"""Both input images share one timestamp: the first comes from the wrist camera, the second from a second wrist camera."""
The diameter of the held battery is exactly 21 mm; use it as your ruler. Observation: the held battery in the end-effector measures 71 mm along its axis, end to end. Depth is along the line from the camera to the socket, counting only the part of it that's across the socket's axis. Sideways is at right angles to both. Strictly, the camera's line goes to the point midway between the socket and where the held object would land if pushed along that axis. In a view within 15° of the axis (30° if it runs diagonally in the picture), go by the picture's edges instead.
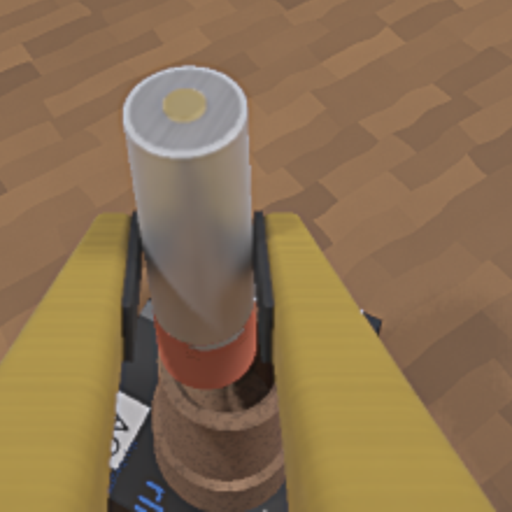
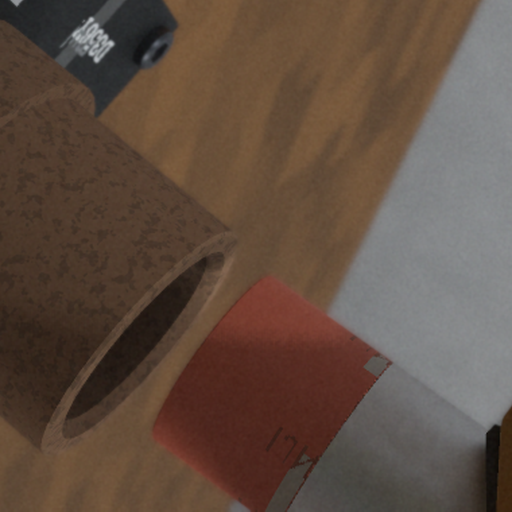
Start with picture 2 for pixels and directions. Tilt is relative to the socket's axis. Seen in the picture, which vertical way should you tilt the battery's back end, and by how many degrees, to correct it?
Down, 4°
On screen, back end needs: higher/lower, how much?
Lower, 4°
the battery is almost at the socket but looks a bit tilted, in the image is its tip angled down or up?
its tip is angled down.
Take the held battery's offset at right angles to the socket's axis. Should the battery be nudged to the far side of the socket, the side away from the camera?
Yes
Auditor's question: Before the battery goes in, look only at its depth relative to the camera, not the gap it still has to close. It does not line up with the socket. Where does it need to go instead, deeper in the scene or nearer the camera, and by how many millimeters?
Deeper in the scene, 2.5 mm
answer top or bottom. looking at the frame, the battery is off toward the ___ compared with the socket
top
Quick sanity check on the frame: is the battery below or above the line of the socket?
Above
